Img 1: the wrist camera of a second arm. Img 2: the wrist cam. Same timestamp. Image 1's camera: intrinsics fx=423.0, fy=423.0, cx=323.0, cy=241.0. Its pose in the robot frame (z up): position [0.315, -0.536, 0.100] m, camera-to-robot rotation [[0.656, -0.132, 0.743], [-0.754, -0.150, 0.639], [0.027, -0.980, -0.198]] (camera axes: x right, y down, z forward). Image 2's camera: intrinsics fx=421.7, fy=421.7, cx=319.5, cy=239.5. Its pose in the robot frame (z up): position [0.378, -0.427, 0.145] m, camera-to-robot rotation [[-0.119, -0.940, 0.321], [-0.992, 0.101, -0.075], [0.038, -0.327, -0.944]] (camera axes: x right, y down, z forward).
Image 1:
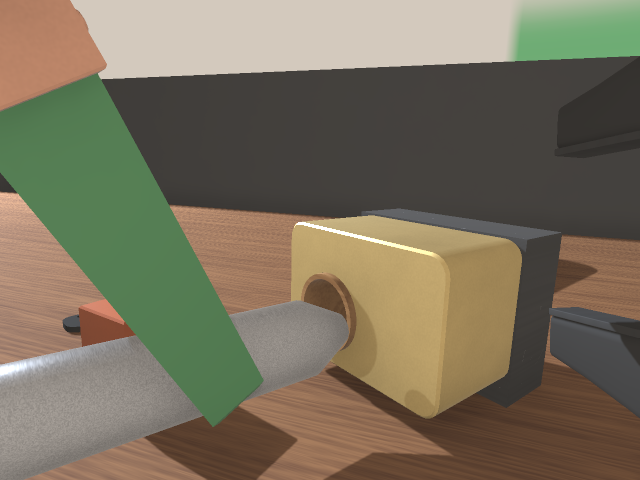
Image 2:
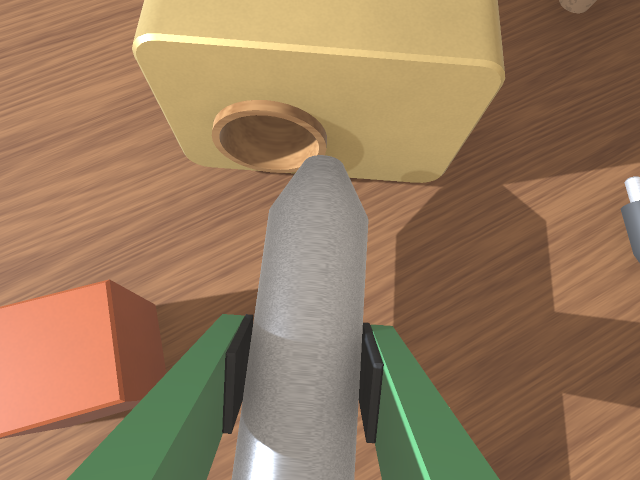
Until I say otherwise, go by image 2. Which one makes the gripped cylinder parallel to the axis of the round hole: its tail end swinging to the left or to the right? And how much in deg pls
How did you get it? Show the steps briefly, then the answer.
Tip at [323, 165]
50 mm back along its center line: [307, 336]
If it were straight, that would be at [311, 336]
The difference has a component of 4.7 px to the left
At about 3.86 px/mm, that's 4.7 / 3.86 = 1.2 mm
Its tail end leans asin(1.2 / 50) = 1° that way, so its tip points to the right
Answer: right, 1°
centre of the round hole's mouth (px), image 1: [323, 313]
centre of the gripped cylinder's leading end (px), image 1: [338, 327]
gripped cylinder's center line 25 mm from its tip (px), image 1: [284, 343]
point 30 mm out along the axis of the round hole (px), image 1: [263, 329]
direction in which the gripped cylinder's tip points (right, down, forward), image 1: [0.80, -0.10, 0.59]
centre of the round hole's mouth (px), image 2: [269, 145]
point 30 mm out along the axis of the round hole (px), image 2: [258, 238]
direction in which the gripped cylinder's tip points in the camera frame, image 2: [0.09, -0.94, 0.33]
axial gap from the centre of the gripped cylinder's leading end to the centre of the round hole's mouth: 5.7 mm
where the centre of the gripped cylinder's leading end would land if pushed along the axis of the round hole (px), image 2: [324, 149]
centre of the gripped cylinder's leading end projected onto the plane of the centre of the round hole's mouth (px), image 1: [349, 324]
